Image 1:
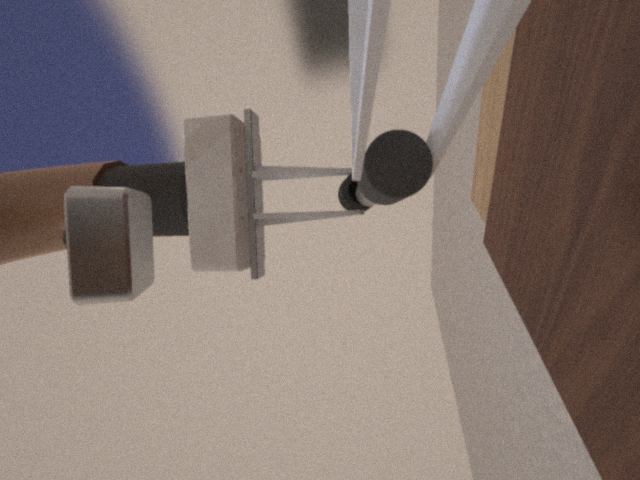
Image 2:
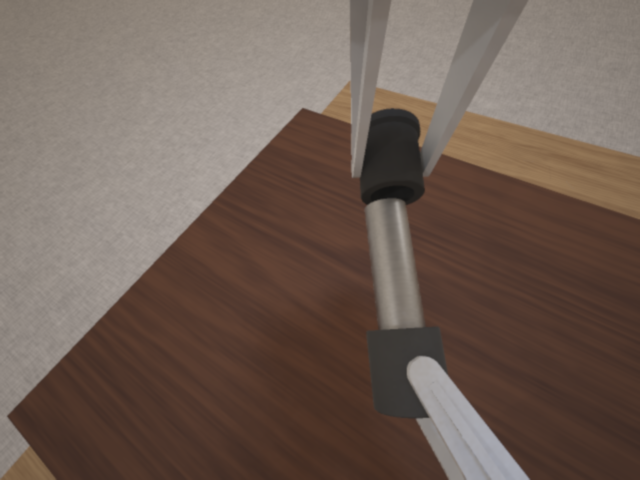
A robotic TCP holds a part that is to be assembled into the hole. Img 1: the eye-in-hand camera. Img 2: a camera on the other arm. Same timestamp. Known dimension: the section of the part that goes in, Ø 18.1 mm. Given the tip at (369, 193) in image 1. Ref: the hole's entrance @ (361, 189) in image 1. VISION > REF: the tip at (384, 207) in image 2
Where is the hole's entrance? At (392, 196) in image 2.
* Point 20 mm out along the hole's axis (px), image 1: (365, 186)
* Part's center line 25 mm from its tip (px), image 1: (375, 186)
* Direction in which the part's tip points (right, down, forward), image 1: [0.02, -0.01, 1.00]
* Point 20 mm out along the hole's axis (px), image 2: (396, 239)
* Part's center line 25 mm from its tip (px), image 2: (392, 261)
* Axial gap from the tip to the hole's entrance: 3.4 mm
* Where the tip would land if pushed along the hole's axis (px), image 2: (384, 200)
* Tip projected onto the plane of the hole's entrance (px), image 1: (368, 193)
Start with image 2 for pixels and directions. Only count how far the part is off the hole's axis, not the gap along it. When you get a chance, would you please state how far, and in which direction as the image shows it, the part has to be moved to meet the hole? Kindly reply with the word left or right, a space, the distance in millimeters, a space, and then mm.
right 3.6 mm
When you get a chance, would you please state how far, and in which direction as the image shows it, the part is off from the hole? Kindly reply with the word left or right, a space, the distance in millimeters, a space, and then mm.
left 3.6 mm
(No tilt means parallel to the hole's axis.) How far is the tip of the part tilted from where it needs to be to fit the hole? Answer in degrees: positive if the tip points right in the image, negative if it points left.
-3°
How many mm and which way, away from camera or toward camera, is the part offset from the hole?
3.9 mm away from the camera.
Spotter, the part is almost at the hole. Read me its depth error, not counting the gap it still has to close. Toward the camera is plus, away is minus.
-3.9 mm
